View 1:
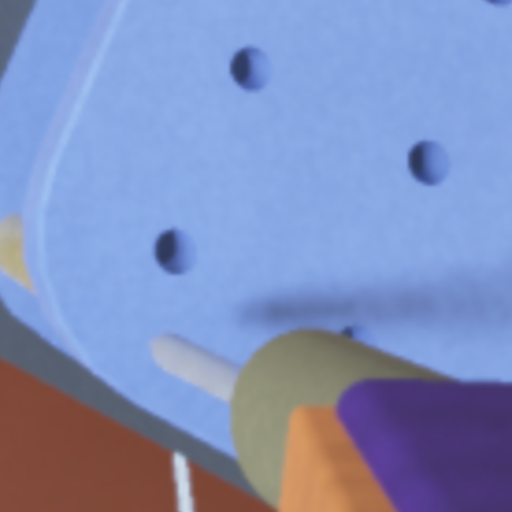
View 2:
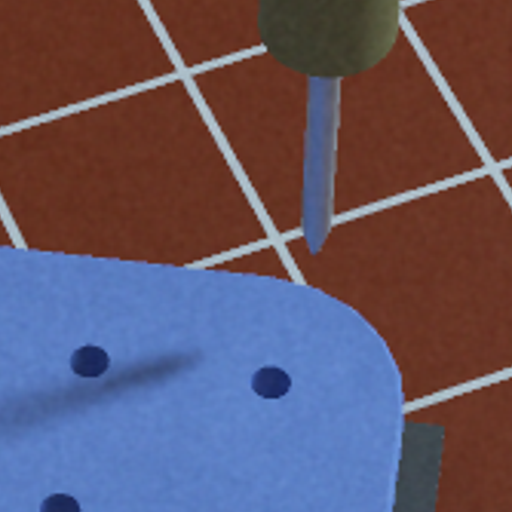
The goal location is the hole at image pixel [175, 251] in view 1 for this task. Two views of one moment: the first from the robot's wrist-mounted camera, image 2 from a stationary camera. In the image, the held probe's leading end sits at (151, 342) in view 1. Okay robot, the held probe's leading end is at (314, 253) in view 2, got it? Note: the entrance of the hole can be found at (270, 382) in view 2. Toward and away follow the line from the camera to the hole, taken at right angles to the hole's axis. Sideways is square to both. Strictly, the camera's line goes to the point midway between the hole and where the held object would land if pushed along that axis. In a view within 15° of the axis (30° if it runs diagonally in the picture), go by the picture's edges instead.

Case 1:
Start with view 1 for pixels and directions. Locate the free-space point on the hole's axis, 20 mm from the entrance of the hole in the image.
(288, 303)
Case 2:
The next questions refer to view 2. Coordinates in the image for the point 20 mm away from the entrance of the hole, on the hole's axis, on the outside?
(276, 215)
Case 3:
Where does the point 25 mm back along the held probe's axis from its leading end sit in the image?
(327, 36)
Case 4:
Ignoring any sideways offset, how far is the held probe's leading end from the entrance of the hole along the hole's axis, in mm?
9 mm
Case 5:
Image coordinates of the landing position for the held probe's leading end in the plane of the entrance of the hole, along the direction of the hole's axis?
(310, 322)
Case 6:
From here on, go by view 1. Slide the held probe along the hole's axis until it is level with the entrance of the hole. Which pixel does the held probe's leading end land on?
(111, 317)
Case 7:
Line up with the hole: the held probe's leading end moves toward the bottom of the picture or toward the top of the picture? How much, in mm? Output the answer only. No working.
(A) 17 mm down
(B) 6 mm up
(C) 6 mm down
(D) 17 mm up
B
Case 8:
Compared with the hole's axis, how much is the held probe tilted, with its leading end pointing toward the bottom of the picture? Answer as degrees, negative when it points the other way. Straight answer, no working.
1.8
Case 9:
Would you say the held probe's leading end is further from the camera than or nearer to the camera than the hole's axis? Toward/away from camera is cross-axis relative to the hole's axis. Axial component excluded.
nearer
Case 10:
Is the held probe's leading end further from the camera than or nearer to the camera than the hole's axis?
nearer
